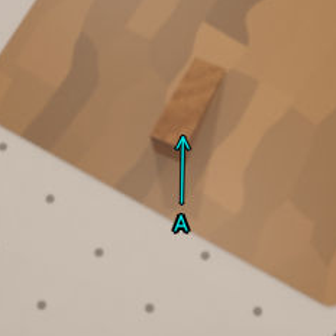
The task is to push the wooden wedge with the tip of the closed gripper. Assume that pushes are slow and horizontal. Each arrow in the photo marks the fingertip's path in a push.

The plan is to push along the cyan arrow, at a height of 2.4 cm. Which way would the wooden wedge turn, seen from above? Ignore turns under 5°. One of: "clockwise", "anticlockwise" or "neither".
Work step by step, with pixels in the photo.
The push goes from [181, 203] to [183, 137].
In the photo, it goes mostly up.
The center of mass is at [183, 118].
The push's line passes through the center of mass.
Pushing up, through the center of mass, slides it with almost no turn.
Answer: neither
